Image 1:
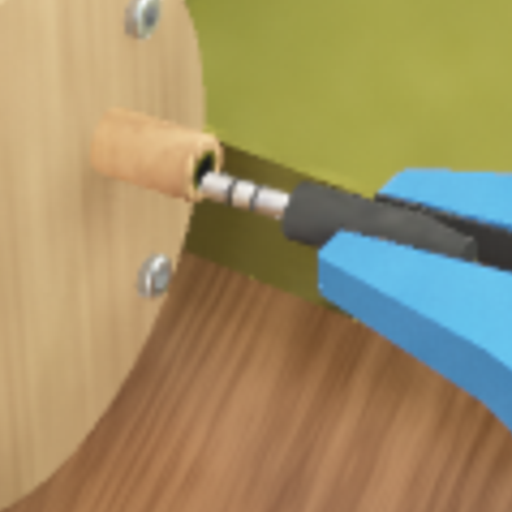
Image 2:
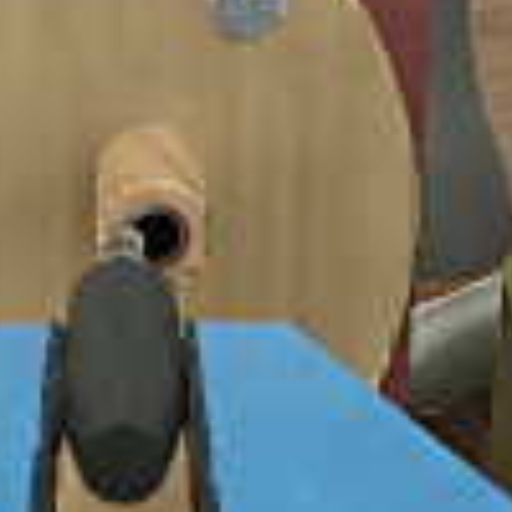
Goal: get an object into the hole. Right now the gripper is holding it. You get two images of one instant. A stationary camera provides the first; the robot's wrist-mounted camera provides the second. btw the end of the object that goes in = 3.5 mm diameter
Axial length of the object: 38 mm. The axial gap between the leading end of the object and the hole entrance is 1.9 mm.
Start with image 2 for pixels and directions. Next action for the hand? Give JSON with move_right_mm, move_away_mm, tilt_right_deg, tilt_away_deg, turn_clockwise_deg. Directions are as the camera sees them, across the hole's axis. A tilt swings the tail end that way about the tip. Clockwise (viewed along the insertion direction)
{"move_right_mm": 2.6, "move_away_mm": 0.1, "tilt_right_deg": 0, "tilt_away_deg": 2, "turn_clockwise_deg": 0}
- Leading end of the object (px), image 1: x=205, y=183
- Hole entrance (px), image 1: x=204, y=170
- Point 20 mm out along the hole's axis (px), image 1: x=336, y=213
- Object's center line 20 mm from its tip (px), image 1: x=339, y=222
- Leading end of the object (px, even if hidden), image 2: x=121, y=244
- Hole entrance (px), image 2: x=154, y=236
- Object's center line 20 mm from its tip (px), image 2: x=122, y=342
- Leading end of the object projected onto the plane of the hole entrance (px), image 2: x=121, y=235
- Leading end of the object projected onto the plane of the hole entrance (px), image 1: x=193, y=179

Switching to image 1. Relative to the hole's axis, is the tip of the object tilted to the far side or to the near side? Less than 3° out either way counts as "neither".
neither

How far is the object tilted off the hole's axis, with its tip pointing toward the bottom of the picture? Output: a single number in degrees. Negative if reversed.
2

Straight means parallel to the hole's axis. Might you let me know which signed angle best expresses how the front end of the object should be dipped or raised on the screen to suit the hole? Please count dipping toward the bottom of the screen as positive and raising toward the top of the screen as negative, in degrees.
-2°
